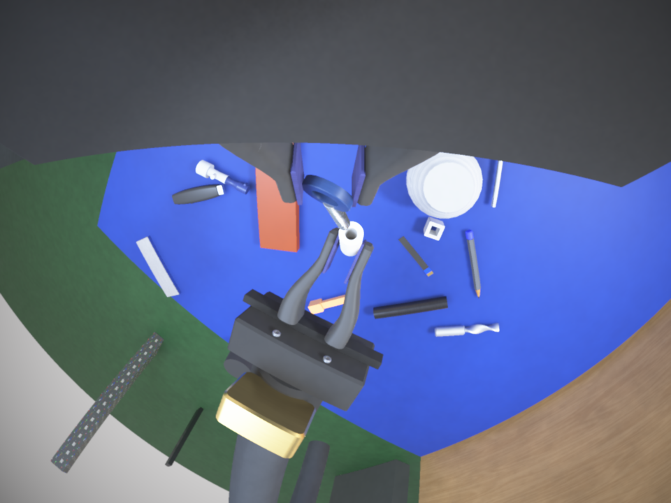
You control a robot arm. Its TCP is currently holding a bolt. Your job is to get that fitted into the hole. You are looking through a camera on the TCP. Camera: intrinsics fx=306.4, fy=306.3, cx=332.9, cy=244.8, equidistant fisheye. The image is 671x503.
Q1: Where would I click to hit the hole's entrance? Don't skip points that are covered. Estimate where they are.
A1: (351, 233)

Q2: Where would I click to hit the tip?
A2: (344, 224)

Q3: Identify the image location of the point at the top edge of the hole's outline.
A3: (351, 227)

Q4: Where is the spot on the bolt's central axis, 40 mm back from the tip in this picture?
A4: (325, 190)

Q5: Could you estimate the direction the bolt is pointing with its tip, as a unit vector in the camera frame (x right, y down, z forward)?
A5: [0.18, 0.21, 0.96]

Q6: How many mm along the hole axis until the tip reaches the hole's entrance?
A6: Unclear when looking along the axis: roughly 12 to 28 mm. A look from the side would help.

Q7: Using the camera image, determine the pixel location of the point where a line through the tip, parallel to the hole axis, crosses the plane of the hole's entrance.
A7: (344, 233)

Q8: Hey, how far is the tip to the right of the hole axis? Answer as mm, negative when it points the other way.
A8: -3.2

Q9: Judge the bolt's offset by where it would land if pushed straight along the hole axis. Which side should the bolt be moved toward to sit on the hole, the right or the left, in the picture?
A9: right

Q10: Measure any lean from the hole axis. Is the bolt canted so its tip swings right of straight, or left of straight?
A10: Right

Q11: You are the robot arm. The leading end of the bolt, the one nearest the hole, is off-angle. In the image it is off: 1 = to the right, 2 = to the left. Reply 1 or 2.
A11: 1

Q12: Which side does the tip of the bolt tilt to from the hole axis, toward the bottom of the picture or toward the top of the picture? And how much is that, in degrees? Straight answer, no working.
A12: 0 degrees

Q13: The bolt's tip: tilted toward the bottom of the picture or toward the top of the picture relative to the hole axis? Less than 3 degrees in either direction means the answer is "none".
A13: none
